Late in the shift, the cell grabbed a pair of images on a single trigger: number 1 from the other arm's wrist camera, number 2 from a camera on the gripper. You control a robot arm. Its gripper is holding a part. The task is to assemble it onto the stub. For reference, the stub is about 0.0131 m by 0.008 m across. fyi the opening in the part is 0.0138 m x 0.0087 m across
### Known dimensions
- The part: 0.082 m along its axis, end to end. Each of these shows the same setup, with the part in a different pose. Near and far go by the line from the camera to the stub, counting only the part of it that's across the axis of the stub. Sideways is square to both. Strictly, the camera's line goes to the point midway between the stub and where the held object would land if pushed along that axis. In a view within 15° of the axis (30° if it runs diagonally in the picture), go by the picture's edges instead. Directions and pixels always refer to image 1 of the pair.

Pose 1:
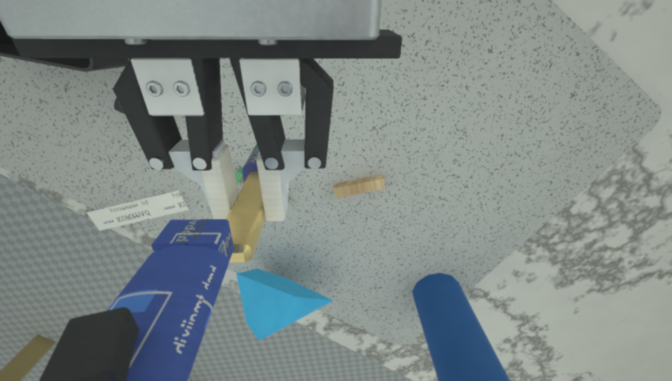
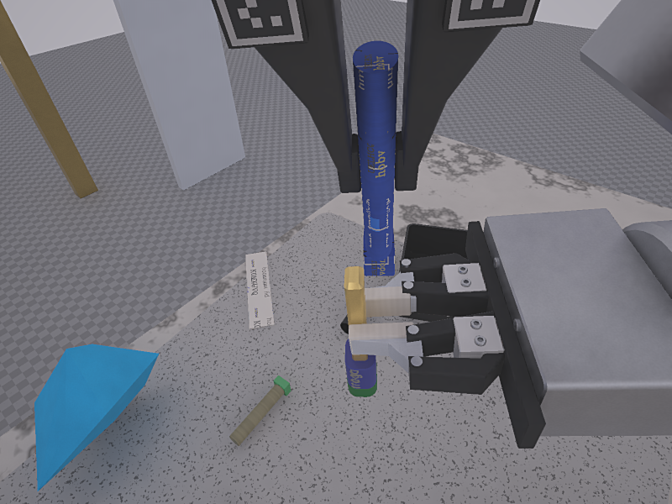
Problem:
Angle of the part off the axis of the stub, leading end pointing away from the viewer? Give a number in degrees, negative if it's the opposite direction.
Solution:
0.5

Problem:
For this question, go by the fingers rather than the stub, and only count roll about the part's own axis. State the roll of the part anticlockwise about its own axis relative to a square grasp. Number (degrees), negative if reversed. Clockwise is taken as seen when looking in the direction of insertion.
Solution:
0.0

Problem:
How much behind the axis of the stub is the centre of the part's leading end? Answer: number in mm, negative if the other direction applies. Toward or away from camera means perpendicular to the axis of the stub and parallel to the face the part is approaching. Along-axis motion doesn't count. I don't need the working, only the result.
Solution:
-6.2
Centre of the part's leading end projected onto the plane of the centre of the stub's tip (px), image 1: (204, 232)

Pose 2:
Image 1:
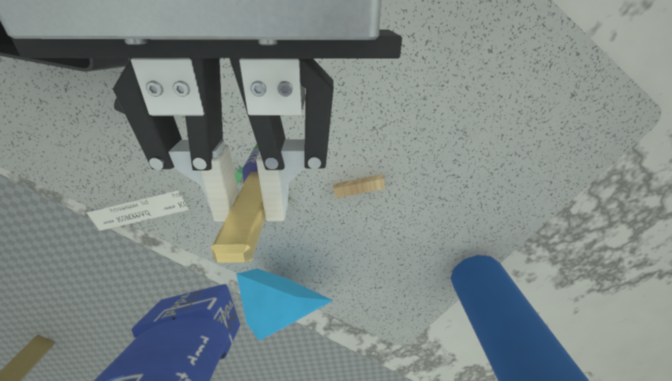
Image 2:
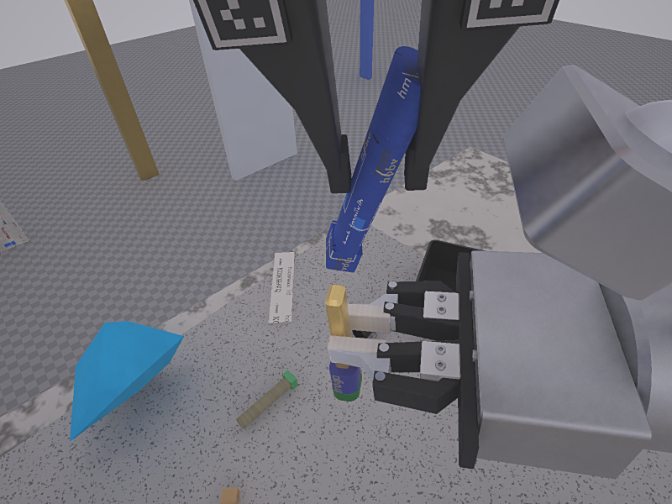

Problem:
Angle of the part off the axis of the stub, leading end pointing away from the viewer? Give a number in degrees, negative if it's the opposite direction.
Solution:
18.9

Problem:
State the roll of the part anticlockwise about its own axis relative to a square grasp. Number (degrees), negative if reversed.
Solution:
4.7

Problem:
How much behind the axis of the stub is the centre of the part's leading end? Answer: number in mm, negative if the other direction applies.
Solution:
-4.2
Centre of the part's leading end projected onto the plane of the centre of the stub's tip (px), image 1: (229, 247)

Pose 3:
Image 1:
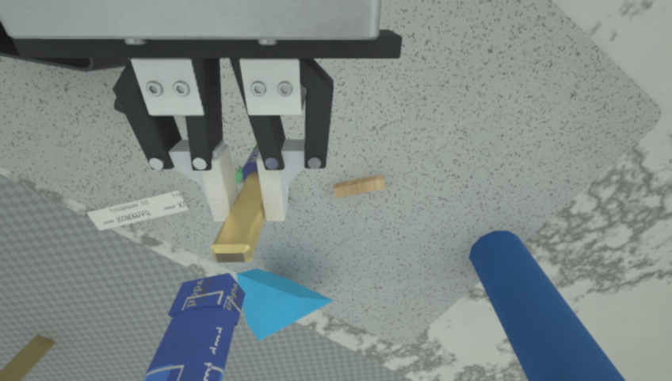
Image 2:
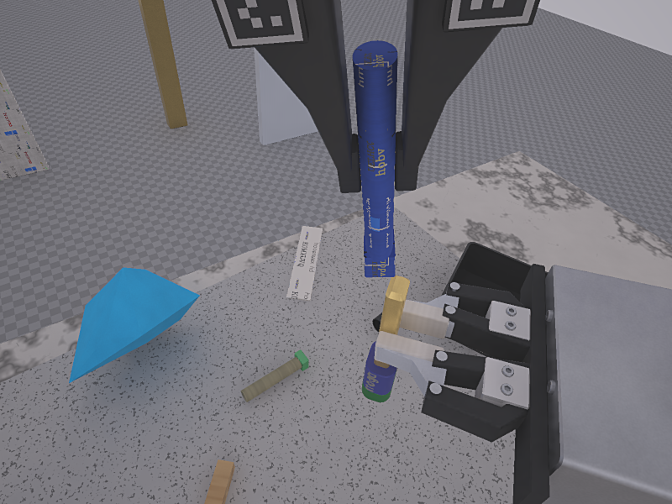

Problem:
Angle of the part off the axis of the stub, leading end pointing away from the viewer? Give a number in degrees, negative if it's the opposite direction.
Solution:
-6.3

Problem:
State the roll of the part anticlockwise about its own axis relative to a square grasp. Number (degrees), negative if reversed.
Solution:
0.0

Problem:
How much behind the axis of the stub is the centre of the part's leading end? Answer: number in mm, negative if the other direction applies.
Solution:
11.5
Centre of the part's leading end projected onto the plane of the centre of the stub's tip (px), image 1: (218, 279)

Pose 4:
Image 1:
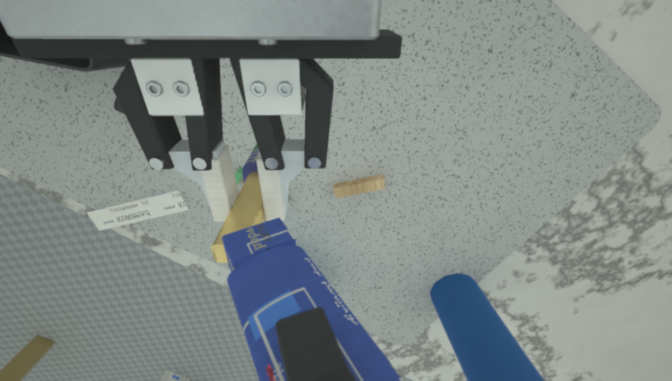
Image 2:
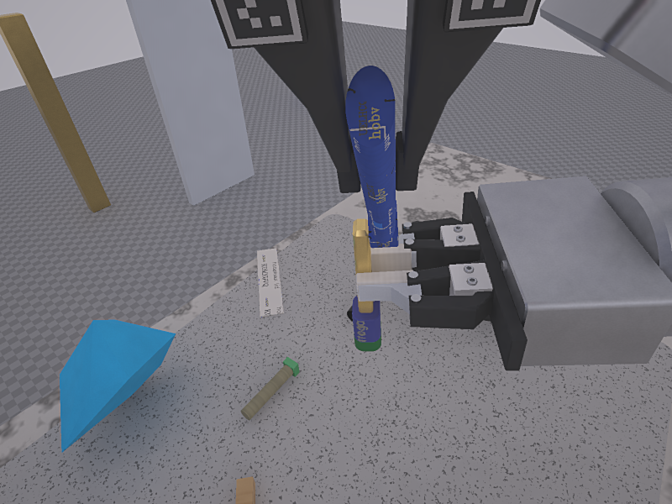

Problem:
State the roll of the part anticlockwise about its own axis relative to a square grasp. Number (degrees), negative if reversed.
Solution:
0.7

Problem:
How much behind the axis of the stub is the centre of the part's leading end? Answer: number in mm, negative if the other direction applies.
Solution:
-13.8
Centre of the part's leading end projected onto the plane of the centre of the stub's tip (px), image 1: (257, 232)

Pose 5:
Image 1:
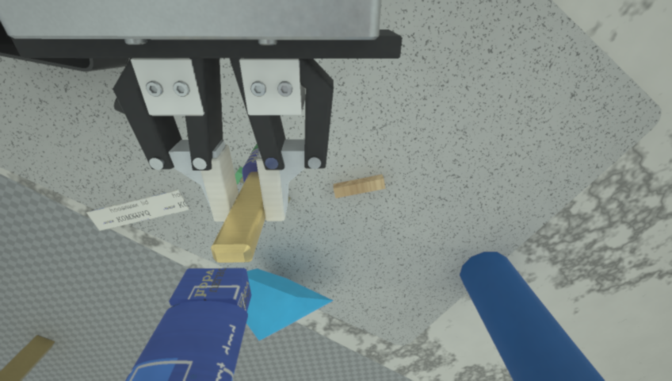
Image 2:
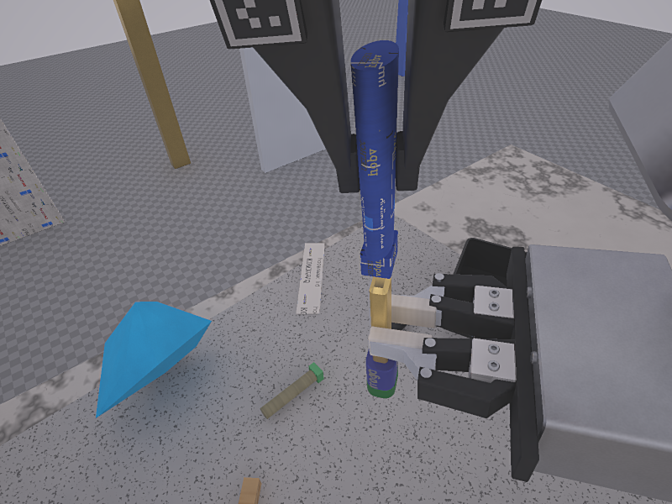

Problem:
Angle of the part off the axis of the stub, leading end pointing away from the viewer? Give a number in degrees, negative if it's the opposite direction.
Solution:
0.0

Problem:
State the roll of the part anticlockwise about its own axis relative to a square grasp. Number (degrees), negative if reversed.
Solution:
-12.4

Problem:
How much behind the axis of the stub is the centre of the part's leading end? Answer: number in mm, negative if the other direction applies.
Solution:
0.1
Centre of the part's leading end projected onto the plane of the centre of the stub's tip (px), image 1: (230, 258)

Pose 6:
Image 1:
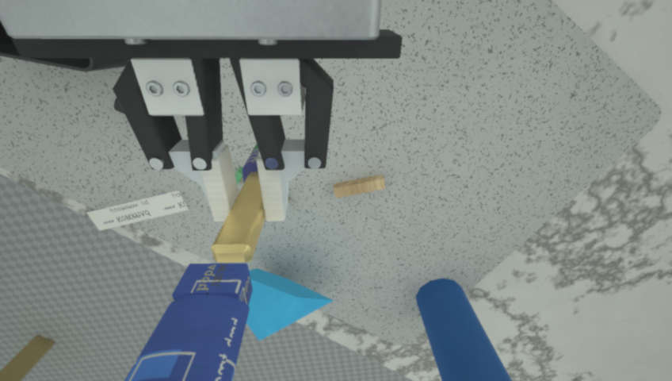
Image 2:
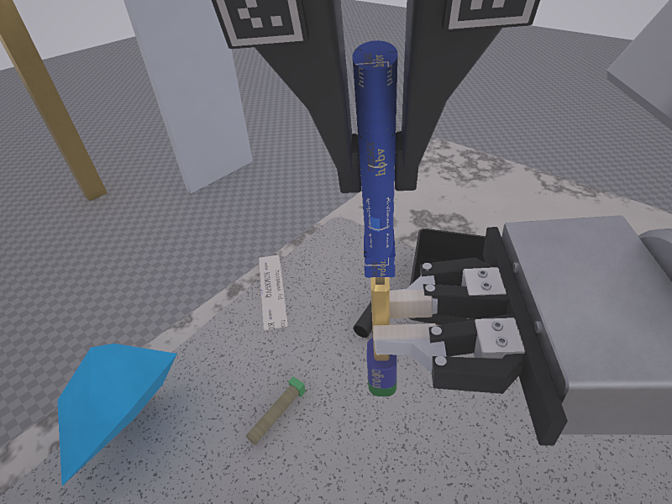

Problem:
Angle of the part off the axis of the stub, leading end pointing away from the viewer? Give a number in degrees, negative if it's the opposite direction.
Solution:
0.0

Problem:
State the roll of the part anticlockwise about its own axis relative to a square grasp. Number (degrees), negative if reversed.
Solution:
0.0

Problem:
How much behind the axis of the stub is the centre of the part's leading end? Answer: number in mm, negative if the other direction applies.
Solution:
0.0
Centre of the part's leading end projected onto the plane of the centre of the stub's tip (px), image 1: (230, 257)
